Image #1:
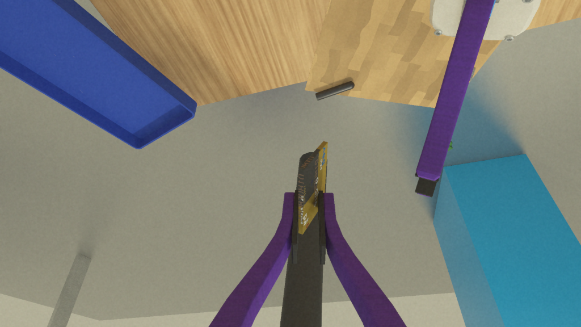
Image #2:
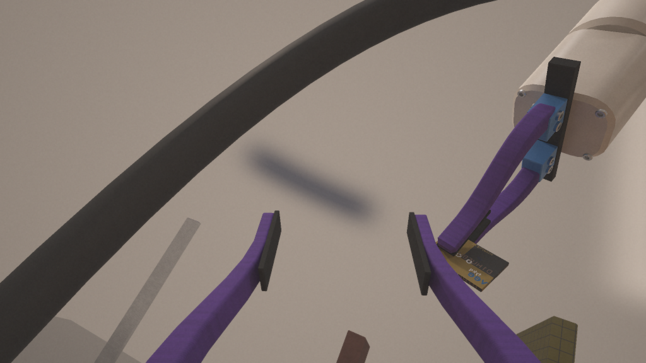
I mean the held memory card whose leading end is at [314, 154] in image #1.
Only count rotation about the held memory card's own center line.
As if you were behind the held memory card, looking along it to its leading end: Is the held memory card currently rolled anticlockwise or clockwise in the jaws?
Anticlockwise
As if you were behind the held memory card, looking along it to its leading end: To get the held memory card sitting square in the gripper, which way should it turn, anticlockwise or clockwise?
Clockwise
